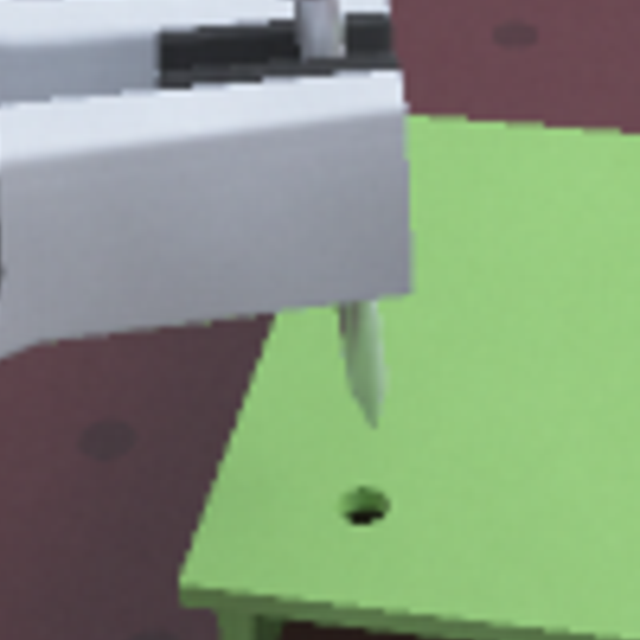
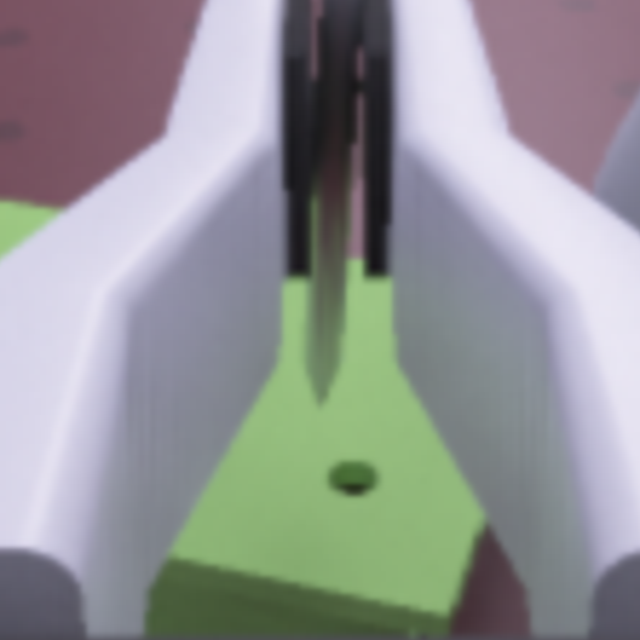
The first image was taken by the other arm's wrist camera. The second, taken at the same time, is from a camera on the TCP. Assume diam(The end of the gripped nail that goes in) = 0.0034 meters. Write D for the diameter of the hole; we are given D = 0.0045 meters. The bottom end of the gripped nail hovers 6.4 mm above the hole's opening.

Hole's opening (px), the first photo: [362, 506]
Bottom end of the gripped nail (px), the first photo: [373, 426]
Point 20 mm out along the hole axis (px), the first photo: [351, 328]
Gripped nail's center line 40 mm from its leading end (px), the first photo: [323, 56]
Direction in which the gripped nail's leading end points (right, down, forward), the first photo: [0.09, 0.80, 0.60]
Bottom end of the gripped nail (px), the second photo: [320, 405]
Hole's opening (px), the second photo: [353, 477]
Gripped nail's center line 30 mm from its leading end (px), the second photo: [336, 103]
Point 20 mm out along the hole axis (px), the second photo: [354, 280]
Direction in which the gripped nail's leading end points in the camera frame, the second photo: [-0.05, 0.88, 0.47]
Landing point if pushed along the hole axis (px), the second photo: [320, 466]
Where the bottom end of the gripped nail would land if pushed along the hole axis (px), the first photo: [376, 481]

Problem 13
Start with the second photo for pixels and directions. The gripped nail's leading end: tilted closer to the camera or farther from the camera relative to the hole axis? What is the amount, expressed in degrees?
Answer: Farther, 3.2°

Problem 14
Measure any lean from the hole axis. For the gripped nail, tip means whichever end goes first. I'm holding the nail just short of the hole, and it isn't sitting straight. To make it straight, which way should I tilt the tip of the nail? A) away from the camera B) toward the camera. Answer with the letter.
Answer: B

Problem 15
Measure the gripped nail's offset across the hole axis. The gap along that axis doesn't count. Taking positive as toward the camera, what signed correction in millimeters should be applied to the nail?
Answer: +1 mm

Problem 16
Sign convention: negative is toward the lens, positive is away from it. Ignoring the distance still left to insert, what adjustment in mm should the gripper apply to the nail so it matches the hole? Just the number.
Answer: -1

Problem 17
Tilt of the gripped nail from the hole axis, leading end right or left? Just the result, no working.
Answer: Left

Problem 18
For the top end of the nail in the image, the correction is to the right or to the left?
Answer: left

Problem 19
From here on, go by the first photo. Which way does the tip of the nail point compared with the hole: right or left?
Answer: Right

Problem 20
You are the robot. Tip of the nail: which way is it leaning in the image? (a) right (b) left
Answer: a

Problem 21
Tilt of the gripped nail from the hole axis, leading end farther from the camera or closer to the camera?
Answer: Farther

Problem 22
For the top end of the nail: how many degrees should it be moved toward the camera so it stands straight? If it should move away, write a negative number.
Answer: -2.8°
